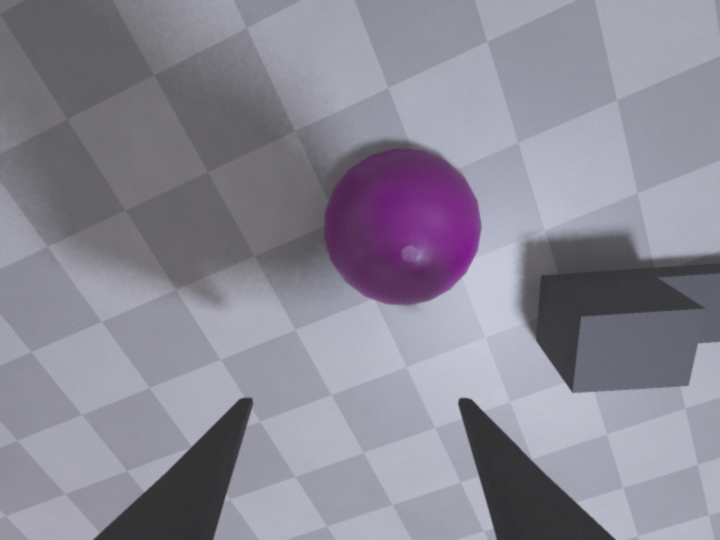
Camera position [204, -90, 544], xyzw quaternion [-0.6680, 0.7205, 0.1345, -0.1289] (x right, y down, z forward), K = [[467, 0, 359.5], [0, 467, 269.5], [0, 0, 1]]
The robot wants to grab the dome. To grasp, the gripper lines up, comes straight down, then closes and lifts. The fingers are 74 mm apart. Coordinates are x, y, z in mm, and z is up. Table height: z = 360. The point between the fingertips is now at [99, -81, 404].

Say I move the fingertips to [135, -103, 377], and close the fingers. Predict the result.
It slips out of the fingers as they lift.

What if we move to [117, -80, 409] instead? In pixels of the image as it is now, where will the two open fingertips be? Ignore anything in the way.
[237, 364] and [456, 365]

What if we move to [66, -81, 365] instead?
[281, 406] and [440, 406]
